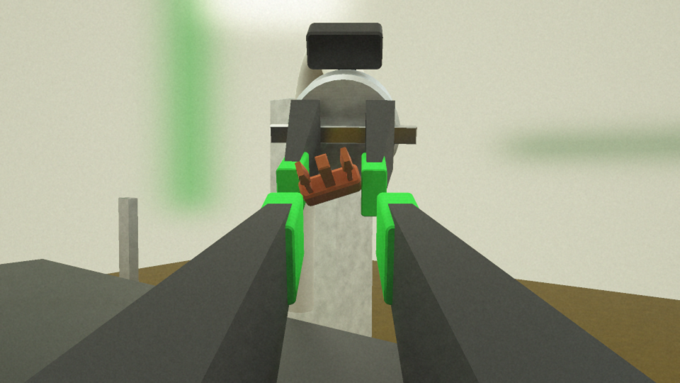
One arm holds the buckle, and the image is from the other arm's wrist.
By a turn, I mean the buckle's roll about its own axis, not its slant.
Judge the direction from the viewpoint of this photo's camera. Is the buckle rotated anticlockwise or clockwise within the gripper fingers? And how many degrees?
18° anticlockwise
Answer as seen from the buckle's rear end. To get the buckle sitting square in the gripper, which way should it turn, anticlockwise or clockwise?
Anticlockwise
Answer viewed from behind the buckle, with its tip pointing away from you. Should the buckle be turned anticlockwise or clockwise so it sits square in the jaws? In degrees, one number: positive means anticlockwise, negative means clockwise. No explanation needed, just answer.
18
